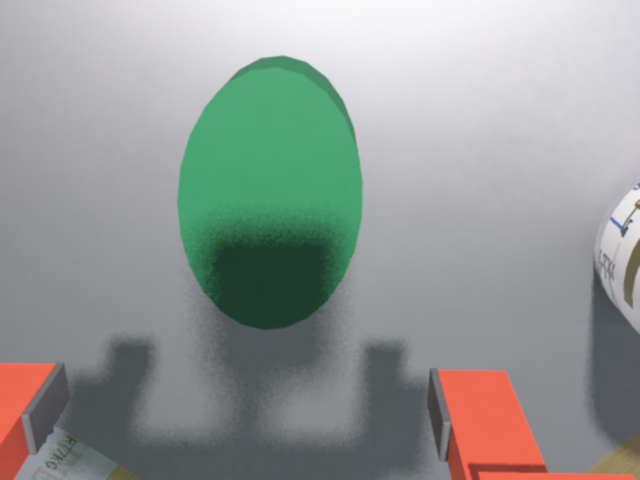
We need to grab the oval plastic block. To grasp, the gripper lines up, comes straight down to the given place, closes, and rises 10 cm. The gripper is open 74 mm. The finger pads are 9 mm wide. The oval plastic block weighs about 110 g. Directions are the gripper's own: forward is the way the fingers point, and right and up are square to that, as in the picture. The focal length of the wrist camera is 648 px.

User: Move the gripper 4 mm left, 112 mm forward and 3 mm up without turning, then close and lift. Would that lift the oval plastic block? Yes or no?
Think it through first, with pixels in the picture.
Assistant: Open fingertips: [171, 189] and [376, 191]
Their height above the table: 9 mm
Way in: clear.
The fingers overlap it by 19 mm from their tips.
Width at the pads: 61 mm
Once gripped, the pads press on it head-on.
Weight: about 110 g
Center of mass: [273, 195], 2 mm horizontally from the middle of where it's gripped
The pads can hold that.
Answer: Yes

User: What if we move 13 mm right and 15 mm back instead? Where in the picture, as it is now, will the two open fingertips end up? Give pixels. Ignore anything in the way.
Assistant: [108, 430] and [512, 436]

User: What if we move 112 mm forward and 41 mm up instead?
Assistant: [173, 83] and [391, 85]
